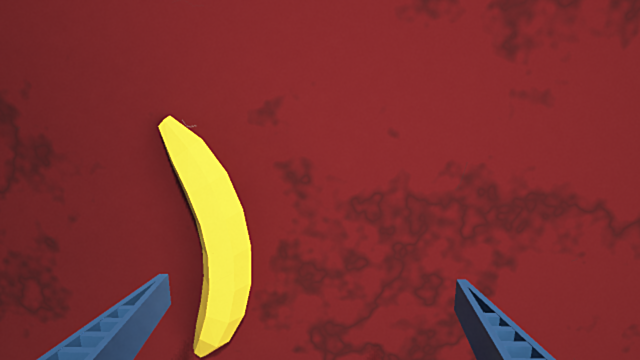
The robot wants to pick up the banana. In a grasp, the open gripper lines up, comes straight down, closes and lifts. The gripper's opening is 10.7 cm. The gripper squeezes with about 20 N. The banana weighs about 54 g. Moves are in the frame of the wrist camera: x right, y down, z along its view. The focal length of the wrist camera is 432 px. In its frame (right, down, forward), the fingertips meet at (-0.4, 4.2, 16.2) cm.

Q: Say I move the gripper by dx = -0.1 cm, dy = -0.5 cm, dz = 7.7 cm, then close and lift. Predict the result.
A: A finger hits the banana on the way in.
